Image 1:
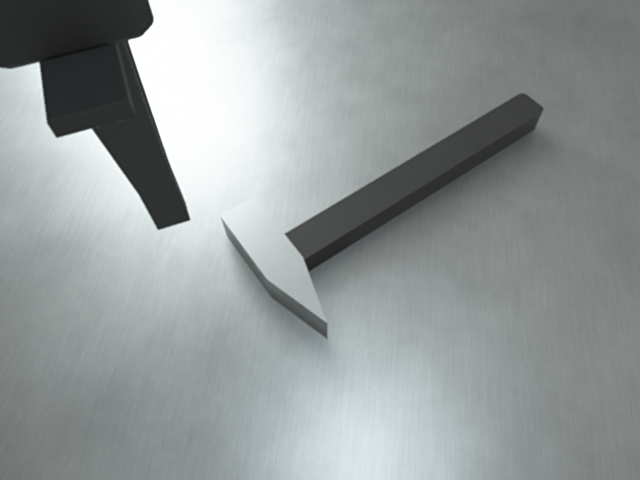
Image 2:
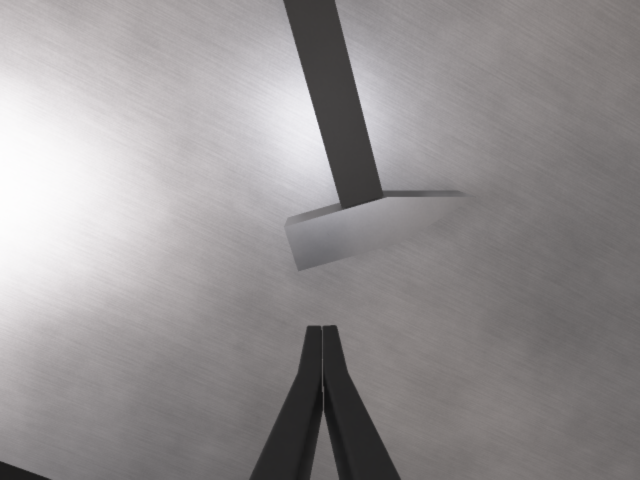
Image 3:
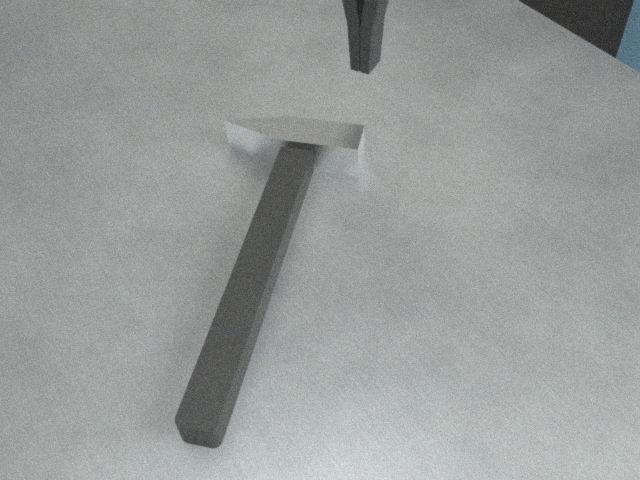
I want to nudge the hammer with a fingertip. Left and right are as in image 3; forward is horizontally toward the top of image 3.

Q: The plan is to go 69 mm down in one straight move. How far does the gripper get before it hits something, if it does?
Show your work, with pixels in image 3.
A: Path of the gripper's tip: (365, 64) to (364, 155)
Height above the table: 45 mm to -24 mm
After 46 mm, a finger hits the table at (369, 119).
Answer: About 46 mm
